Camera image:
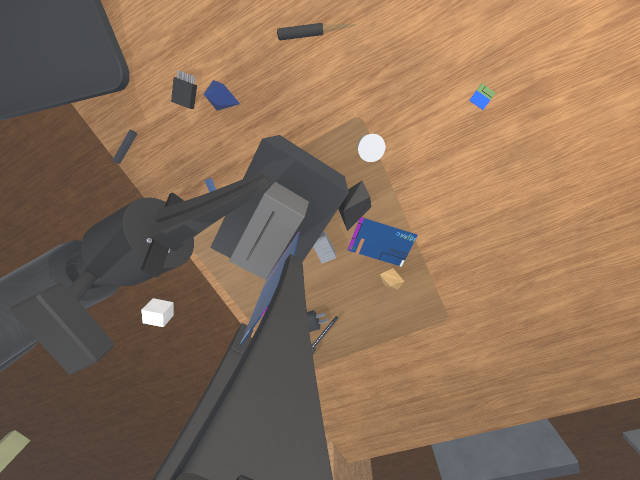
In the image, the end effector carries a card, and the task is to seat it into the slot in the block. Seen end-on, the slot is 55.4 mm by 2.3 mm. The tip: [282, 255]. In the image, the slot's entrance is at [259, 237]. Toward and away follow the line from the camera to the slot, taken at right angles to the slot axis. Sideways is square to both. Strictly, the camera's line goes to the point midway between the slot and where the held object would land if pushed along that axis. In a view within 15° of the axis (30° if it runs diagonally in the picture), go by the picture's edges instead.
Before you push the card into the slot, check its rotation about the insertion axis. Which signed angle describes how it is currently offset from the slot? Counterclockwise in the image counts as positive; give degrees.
-3°

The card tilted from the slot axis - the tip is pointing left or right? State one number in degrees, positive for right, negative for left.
0

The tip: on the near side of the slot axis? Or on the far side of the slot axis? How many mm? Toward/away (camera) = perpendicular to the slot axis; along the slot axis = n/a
far side, 4.5 mm

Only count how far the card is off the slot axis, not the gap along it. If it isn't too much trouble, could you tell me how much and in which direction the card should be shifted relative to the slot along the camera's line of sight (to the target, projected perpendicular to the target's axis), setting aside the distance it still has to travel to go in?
4.5 mm toward the camera

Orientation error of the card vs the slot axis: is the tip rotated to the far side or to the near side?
far side

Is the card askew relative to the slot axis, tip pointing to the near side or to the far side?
far side

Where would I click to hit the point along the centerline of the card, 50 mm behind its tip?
[273, 282]

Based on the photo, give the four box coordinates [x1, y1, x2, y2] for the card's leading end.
[267, 232, 298, 277]

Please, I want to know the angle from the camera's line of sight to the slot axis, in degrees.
28°

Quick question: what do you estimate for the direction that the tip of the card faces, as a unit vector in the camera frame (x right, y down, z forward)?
[0.00, -0.33, 0.94]

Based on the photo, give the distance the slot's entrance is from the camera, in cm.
23.5 cm

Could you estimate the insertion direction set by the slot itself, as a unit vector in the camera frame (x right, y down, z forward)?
[0.04, -0.41, 0.91]

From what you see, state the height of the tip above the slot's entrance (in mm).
4.3 mm

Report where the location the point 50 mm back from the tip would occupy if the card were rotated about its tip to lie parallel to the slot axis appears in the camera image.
[270, 288]

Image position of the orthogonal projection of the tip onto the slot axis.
[258, 239]

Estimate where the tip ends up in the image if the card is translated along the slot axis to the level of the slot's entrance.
[283, 253]
